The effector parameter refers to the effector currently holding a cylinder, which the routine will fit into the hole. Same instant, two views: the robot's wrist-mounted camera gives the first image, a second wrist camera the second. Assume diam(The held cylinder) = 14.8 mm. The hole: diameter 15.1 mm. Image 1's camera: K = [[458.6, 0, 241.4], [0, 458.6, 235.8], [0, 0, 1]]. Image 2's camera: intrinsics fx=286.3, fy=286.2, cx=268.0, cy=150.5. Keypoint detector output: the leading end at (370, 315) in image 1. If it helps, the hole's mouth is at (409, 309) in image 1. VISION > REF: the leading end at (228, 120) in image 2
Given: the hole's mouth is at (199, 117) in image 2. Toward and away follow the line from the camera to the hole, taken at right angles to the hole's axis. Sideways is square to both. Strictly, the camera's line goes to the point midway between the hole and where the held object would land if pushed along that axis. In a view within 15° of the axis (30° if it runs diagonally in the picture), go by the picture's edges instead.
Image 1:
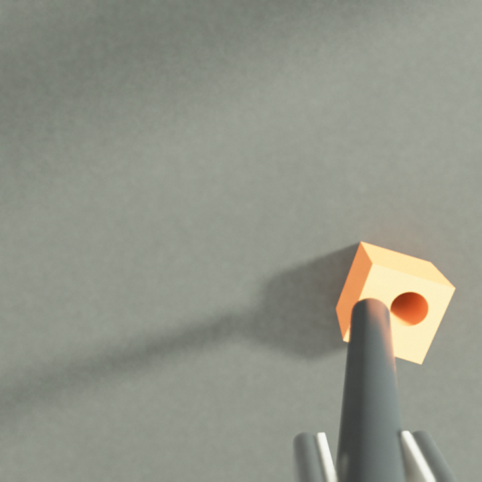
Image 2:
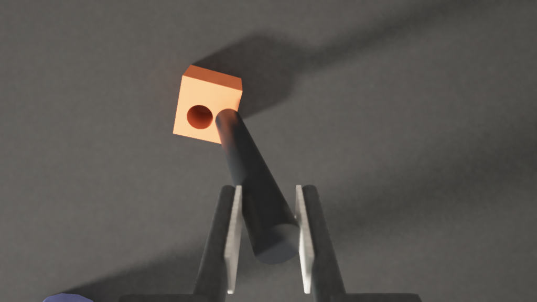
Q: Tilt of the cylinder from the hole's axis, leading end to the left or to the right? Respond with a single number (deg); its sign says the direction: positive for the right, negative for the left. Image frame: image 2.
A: -9

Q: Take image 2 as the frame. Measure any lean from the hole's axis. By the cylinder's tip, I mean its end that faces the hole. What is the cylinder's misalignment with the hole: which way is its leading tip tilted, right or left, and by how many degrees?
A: Left, 9 degrees

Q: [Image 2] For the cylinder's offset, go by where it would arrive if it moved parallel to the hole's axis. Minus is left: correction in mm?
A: -16 mm
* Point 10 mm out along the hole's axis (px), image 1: (415, 319)
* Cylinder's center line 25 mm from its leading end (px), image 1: (370, 344)
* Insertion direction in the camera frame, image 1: [0.10, -0.26, 0.96]
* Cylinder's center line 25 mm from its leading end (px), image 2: (235, 139)
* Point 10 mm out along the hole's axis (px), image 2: (198, 123)
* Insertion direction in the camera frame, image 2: [-0.11, -0.45, 0.89]
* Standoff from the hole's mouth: 7 mm
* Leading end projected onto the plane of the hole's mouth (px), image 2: (228, 116)
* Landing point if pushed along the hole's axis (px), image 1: (367, 307)

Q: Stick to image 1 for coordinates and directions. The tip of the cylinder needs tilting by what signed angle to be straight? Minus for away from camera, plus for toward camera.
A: +5°

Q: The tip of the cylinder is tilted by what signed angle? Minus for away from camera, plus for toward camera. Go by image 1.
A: -5°
